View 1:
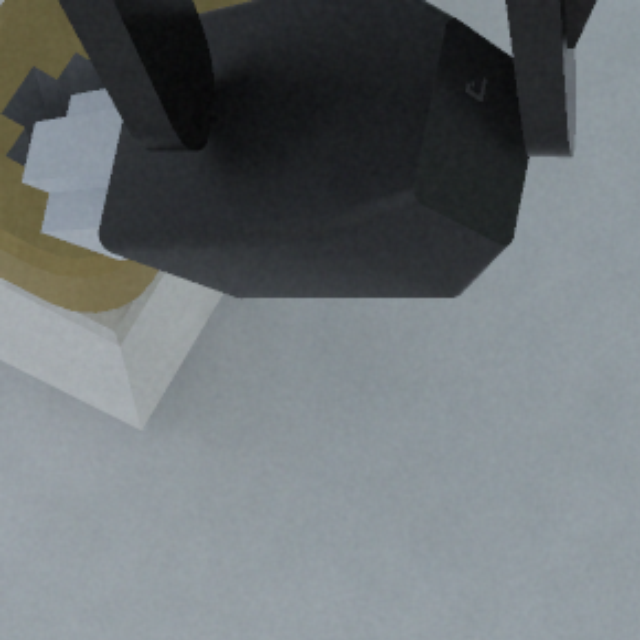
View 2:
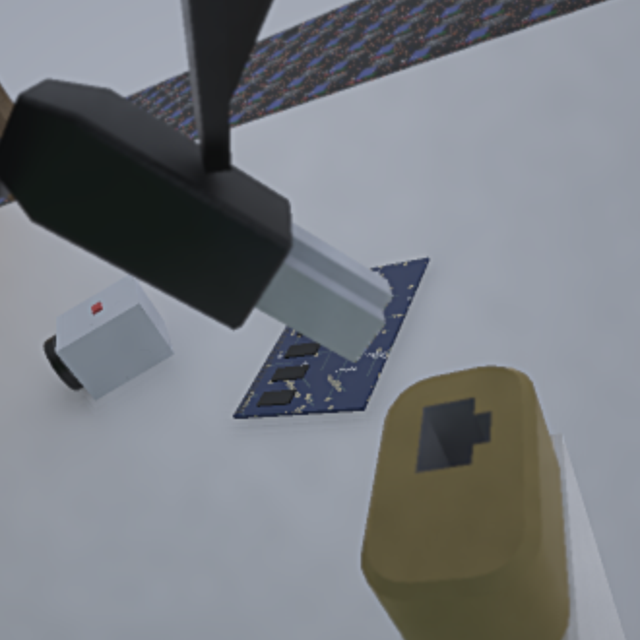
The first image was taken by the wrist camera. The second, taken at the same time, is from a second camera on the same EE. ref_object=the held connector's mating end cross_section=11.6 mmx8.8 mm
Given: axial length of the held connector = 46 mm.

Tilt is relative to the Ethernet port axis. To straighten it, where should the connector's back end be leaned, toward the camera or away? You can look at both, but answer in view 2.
It should be leaned toward the camera.
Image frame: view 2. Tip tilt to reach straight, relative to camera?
7° away from the camera.
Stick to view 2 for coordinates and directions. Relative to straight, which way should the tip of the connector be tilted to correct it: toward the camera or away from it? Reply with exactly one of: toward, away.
away
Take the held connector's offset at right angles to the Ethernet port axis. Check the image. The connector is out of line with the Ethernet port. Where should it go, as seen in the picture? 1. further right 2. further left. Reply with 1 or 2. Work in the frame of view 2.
1
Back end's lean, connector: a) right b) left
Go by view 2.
b
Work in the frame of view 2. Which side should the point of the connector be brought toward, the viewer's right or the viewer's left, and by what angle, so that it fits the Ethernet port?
The viewer's left, 32°
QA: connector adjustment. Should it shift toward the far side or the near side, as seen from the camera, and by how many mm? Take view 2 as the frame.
Near side, 10 mm
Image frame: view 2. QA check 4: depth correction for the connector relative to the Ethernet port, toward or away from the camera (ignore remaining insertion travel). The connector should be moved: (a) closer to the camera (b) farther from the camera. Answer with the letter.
a
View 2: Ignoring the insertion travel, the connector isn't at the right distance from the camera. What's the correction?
Bring it closer to the camera.
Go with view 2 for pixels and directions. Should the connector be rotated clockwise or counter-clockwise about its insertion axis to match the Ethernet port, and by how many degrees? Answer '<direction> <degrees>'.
clockwise 18
